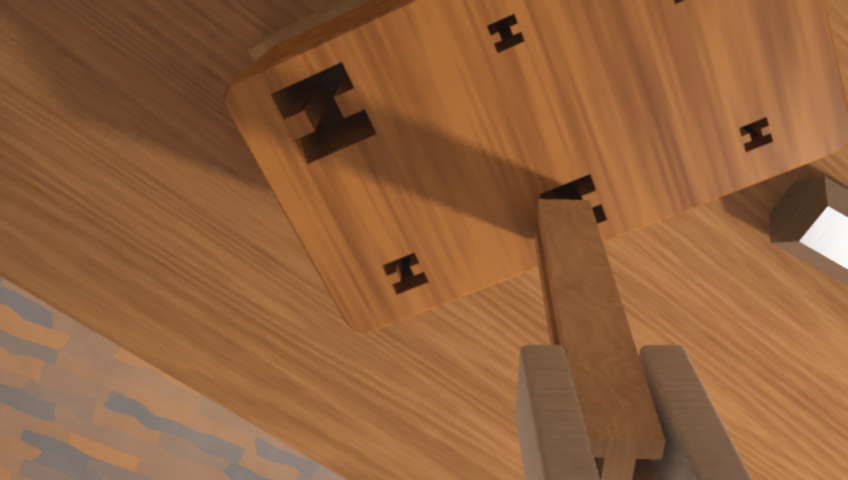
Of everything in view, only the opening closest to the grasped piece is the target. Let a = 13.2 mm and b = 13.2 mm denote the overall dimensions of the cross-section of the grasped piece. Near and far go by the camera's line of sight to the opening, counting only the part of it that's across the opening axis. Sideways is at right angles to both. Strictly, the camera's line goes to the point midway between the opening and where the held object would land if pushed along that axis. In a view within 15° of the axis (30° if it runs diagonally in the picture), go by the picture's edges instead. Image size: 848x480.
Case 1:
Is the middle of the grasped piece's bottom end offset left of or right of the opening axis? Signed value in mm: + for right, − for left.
-4.4
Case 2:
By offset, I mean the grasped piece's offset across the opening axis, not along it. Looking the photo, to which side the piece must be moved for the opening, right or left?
Right
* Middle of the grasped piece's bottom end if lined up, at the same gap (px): (574, 210)
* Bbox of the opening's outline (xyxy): [540, 176, 605, 237]
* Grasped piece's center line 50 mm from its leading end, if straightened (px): (601, 317)
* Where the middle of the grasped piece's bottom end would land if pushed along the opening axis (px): (560, 219)
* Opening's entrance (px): (573, 207)
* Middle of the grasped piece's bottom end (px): (561, 222)
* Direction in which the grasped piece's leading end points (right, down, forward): [0.05, -0.50, 0.87]
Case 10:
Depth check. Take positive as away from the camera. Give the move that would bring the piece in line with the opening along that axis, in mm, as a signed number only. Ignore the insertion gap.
-1.6
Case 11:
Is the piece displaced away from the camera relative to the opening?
Yes
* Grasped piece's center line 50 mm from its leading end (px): (588, 337)
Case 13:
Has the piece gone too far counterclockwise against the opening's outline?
No
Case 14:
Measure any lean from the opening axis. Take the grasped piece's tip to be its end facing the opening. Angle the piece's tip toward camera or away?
away
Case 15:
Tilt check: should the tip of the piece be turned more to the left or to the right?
left
